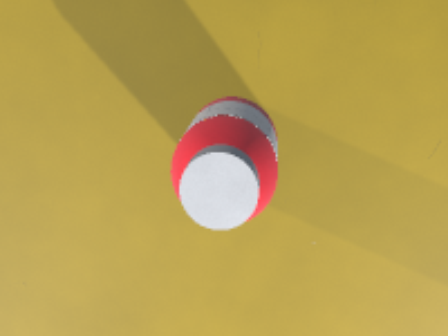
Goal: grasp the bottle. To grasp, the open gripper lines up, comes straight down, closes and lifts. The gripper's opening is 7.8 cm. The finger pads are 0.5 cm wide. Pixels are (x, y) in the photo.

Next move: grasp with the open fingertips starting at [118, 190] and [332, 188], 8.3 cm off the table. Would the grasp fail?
No
